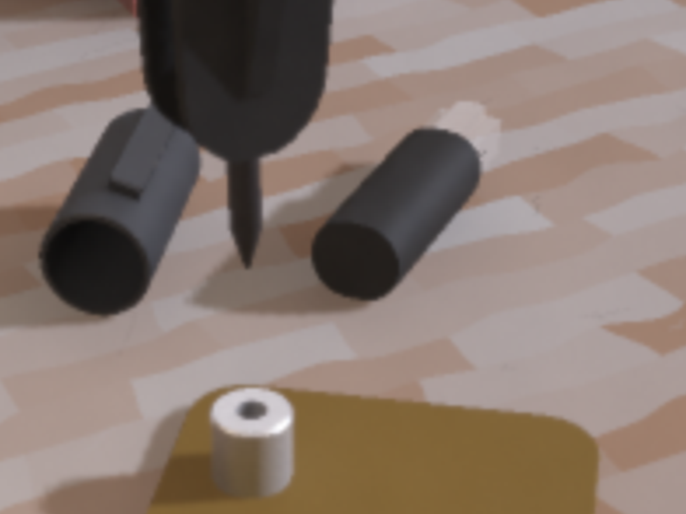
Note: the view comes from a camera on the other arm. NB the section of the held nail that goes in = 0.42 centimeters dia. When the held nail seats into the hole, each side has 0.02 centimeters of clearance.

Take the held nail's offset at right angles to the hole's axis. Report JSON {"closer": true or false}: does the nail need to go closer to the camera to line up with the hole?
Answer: {"closer": true}

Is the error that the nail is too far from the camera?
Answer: Yes

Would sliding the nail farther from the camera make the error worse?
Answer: Yes

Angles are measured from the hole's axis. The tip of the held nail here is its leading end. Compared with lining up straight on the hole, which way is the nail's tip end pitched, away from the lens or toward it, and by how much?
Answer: Away from the lens, 6°

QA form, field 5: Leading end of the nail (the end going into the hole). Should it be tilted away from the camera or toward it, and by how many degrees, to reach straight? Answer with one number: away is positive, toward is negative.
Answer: -6°

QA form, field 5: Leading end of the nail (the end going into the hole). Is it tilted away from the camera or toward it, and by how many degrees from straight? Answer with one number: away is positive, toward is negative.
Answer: 6°
